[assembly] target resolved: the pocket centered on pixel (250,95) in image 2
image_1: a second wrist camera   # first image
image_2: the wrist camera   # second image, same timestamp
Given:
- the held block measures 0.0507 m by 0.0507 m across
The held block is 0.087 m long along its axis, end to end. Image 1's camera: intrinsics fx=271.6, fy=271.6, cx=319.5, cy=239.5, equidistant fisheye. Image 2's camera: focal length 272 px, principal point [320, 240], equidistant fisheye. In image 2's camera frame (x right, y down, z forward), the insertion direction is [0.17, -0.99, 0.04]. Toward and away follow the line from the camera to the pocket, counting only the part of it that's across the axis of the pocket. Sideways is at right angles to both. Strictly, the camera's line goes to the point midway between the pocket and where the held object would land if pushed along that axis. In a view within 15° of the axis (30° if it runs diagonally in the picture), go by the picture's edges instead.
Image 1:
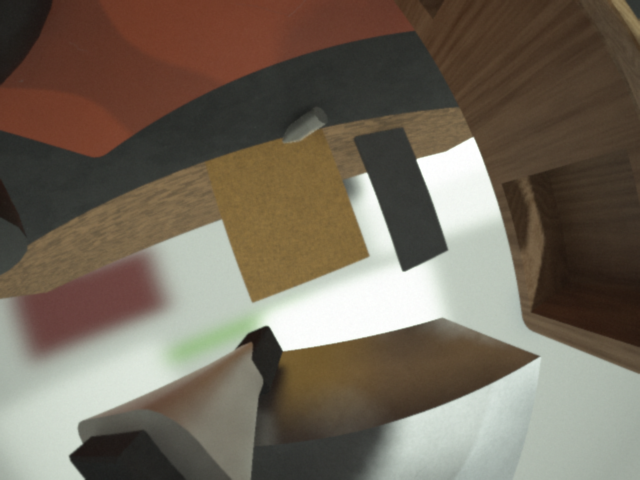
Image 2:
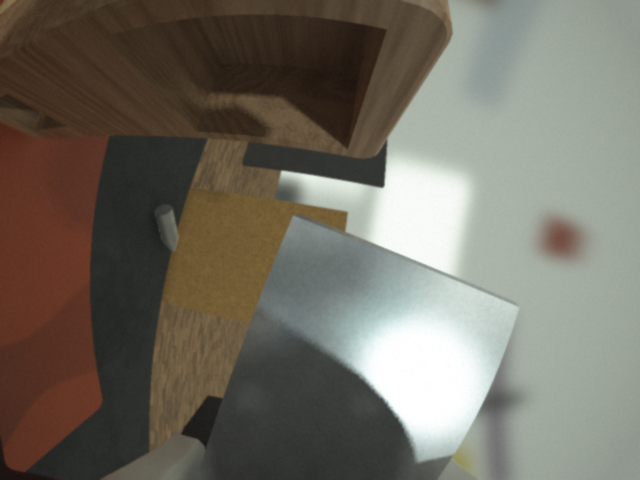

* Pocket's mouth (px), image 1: [573, 254]
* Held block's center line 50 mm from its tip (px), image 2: [321, 426]
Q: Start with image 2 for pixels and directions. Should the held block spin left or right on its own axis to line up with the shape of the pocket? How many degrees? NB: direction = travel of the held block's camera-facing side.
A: Right, 1°
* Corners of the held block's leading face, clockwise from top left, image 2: [299, 213], [515, 302], [428, 291], [306, 244]
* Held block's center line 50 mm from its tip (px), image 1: [341, 444]
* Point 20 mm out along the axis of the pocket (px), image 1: [535, 282]
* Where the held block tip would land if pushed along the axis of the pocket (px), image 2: [403, 150]
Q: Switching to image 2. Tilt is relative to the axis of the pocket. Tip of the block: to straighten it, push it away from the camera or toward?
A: Toward
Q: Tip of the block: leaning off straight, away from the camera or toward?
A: Away
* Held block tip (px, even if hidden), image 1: [480, 397]
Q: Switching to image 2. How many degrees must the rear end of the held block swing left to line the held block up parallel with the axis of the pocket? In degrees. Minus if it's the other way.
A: -12
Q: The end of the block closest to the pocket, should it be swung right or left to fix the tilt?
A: It should be swung left.
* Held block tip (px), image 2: [388, 267]
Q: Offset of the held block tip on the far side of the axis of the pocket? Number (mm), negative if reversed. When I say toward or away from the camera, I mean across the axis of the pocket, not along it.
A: 17
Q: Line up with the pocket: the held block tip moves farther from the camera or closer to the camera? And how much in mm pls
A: Closer, 17 mm
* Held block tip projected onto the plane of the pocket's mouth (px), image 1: [546, 351]
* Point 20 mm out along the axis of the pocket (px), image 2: [228, 174]
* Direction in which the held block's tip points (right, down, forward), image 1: [0.98, -0.14, 0.12]
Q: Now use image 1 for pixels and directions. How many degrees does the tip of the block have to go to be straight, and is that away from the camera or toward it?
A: 11°, toward the camera
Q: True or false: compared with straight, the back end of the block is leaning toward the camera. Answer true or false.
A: true
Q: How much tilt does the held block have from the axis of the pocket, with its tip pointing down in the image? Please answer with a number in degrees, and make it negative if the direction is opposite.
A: 6
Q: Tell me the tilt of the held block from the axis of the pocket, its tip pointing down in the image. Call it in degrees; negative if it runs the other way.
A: 6
